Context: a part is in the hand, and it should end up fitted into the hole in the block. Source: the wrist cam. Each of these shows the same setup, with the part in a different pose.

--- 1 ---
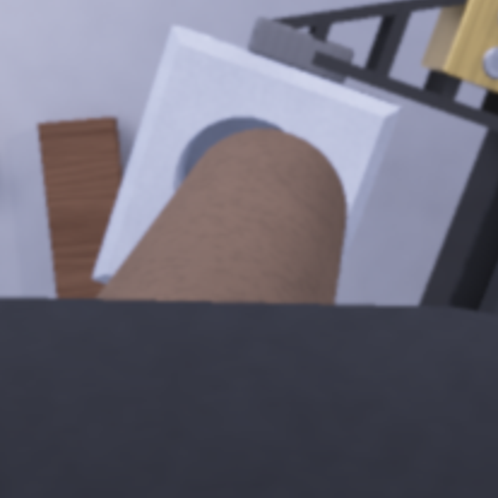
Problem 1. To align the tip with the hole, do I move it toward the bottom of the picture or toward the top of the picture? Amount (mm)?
Down, 1 mm
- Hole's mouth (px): (242, 186)
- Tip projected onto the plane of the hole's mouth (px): (273, 183)
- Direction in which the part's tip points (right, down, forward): [0.10, -0.35, 0.93]

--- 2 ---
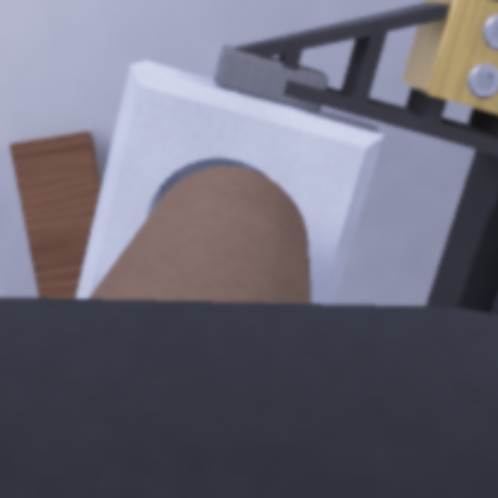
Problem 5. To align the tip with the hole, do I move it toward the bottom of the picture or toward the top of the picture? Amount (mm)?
Down, 1 mm
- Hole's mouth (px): (219, 232)
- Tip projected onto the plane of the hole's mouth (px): (233, 226)
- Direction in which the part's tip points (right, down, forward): [0.02, -0.26, 0.97]

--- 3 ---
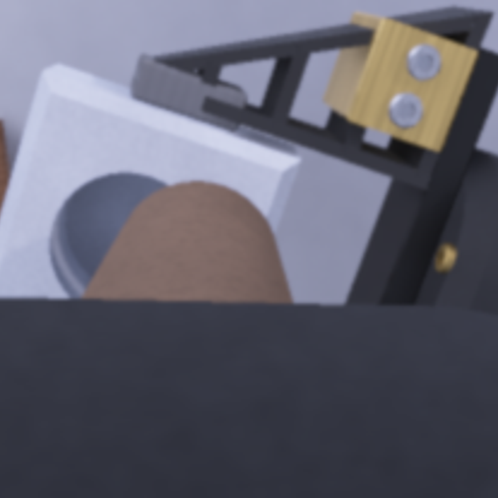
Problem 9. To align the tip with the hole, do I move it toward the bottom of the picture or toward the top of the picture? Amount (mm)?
0 mm
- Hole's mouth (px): (127, 249)
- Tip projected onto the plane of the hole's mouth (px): (199, 247)
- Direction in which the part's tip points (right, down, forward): [-0.05, -0.23, 0.97]
